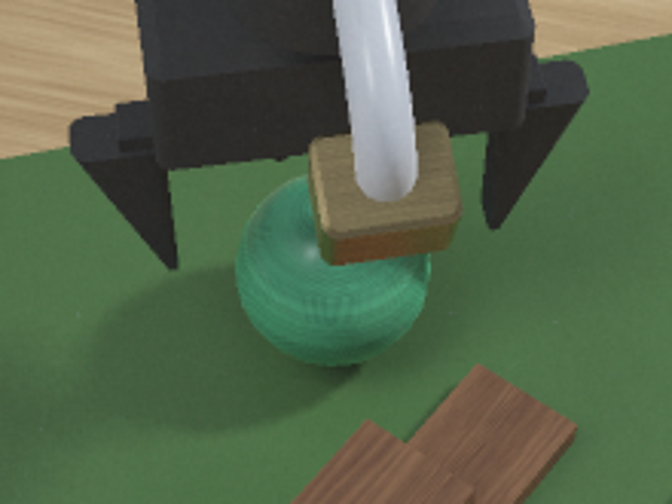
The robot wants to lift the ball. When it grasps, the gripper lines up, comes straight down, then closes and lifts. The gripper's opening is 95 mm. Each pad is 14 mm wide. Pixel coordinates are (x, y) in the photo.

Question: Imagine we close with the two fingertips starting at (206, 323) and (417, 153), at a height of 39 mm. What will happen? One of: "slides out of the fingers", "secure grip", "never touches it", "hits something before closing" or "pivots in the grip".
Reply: secure grip
